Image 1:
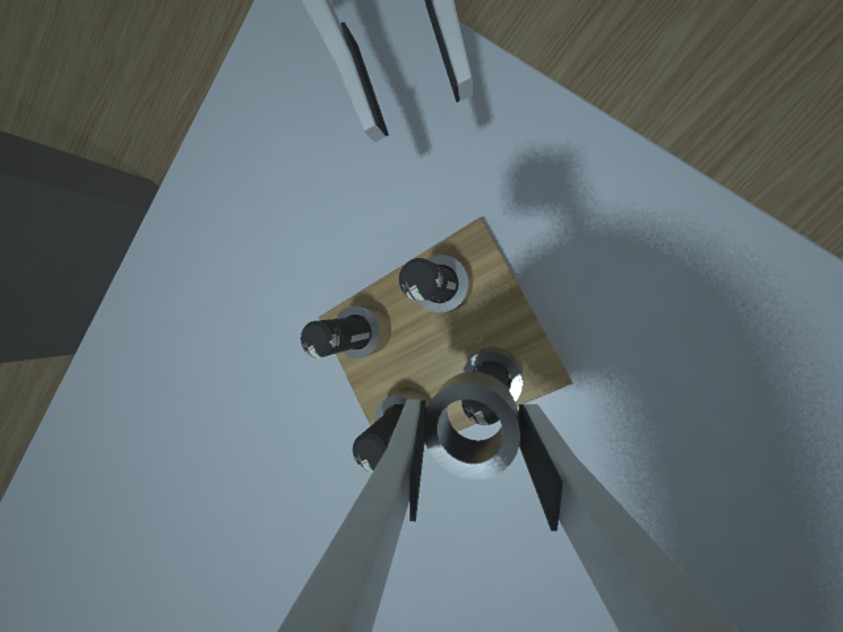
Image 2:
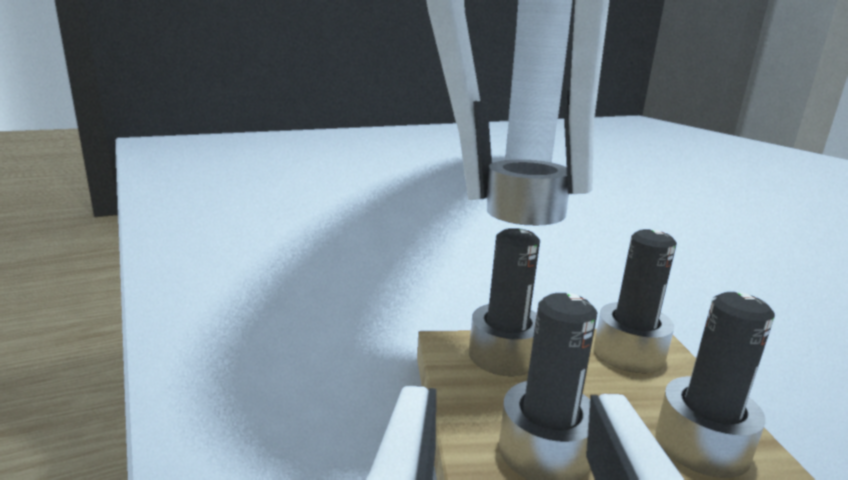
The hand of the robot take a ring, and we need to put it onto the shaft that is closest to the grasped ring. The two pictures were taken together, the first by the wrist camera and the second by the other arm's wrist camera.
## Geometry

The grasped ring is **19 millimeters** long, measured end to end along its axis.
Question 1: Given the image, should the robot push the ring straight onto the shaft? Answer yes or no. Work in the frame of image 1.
No. Shift the ring 1.9 mm right. Then push it straight on.
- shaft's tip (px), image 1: [482, 404]
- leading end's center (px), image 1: [474, 412]
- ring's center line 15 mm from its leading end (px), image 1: [470, 426]
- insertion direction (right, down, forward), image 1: [0.29, -0.04, 0.96]
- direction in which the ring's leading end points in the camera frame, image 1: [0.27, -0.05, 0.96]
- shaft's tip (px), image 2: [518, 234]
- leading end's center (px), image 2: [525, 212]
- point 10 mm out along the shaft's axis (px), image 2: [521, 212]
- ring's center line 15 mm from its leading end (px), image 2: [529, 178]
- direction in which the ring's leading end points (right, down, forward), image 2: [-0.02, 0.93, 0.36]
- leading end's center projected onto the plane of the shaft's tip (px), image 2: [523, 234]
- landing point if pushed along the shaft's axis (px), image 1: [477, 404]
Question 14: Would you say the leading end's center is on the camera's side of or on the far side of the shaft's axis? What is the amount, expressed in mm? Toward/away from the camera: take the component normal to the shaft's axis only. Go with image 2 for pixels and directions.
camera's side, 0.3 mm
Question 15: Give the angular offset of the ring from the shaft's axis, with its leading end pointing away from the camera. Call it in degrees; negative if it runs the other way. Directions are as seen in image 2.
0
